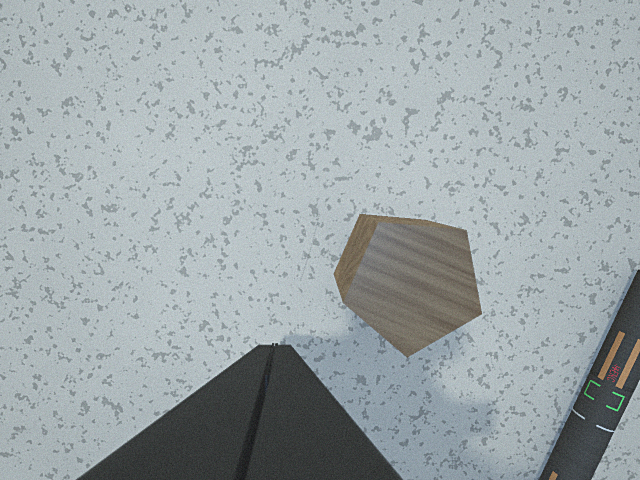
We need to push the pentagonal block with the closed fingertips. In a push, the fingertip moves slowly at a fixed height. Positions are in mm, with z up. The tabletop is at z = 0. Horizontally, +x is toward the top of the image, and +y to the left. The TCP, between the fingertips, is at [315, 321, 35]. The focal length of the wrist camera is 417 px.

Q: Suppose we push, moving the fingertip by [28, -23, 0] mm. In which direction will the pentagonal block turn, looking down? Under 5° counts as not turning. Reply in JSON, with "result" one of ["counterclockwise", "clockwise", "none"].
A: {"result": "clockwise"}

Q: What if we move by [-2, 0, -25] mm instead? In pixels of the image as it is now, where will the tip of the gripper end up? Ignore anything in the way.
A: [279, 339]

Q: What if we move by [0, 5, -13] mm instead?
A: [263, 346]
